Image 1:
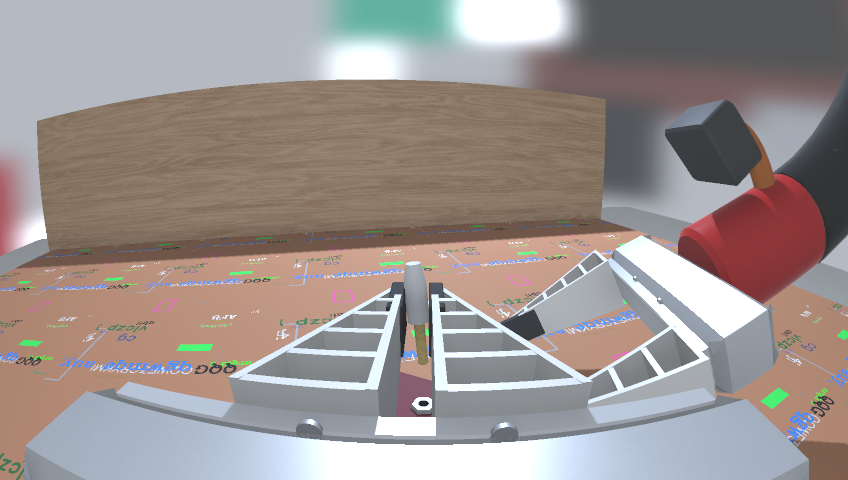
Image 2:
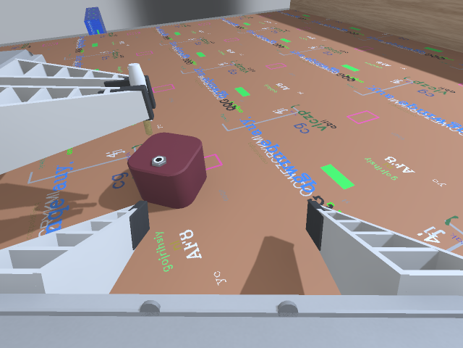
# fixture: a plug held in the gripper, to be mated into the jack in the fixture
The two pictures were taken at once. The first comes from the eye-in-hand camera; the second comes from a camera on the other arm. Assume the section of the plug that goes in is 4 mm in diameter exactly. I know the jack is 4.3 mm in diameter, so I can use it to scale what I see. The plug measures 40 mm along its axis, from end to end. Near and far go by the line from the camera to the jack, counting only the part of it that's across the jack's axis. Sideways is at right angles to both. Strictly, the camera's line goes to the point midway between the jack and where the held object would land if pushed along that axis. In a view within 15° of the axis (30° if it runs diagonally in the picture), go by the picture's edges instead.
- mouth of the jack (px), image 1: x=423, y=403
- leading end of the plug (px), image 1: x=423, y=363
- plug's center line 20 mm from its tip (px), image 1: x=418, y=315
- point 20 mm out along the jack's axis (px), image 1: x=423, y=363
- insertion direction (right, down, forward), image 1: [0.00, 0.97, 0.24]
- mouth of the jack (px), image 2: x=158, y=159
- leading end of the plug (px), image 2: x=149, y=134
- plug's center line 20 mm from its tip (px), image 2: x=142, y=102
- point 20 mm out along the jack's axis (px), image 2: x=150, y=134
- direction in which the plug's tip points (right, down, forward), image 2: [0.00, 0.80, 0.60]
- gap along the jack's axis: 20.3 mm
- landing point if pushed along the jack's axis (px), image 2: x=157, y=159
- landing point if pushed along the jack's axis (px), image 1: x=423, y=404

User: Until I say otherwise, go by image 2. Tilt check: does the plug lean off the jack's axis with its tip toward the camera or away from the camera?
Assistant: toward

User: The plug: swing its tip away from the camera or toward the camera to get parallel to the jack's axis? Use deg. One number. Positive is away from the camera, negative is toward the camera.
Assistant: 4

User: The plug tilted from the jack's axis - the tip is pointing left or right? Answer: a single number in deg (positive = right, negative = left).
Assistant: -4

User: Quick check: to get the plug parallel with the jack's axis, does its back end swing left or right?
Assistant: left
